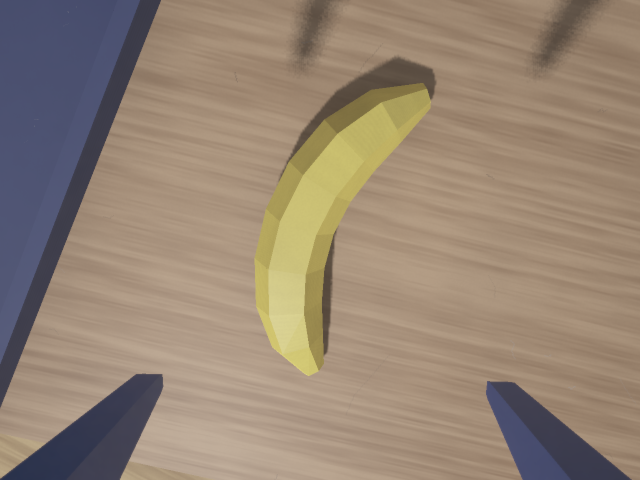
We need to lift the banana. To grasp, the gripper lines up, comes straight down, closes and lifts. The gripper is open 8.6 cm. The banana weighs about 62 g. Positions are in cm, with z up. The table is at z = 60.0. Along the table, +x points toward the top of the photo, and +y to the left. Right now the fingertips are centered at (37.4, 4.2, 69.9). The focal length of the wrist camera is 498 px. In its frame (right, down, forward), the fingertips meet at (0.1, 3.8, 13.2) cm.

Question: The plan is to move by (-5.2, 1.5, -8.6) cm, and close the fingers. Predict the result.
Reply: The fingers miss it, and close on air.
